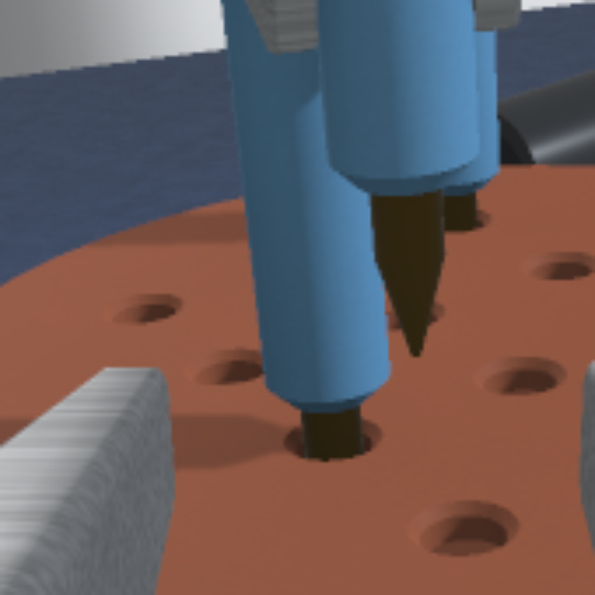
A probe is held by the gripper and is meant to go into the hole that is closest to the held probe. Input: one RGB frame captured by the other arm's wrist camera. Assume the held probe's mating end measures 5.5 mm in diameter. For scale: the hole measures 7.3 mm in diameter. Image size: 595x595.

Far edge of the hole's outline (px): (461, 506)
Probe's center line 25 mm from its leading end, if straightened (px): (395, 38)
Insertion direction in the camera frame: [0.08, 0.88, 0.47]
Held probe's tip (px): (416, 354)
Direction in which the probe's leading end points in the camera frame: [0.08, 0.88, 0.47]
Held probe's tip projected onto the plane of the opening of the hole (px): (426, 513)
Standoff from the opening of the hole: 14.5 mm
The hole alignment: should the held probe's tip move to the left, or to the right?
Right
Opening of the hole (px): (463, 527)
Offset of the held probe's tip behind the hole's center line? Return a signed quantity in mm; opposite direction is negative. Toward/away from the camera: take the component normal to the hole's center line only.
2.8
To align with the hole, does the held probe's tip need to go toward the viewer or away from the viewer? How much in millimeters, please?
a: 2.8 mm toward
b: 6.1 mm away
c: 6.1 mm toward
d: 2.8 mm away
a
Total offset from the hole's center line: 4.1 mm
